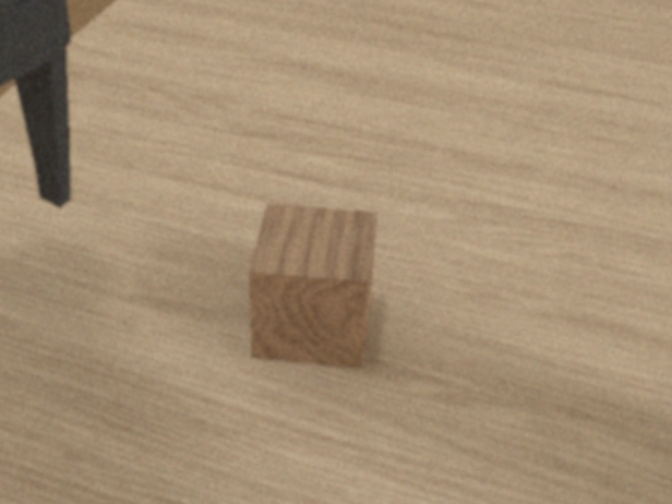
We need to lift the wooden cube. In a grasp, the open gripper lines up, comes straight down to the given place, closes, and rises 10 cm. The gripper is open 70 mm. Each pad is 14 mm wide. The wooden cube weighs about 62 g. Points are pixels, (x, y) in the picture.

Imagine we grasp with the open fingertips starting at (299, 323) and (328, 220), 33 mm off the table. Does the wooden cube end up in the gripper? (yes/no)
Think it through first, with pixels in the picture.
Way in: clear.
The fingers overlap it by 14 mm from their tips.
Width at the pads: 47 mm
Once gripped, the pads press on it head-on.
Weight: about 62 g
Center of mass: (314, 285), 1 mm horizontally from the middle of where it's gripped
The pads can hold that.
Answer: yes
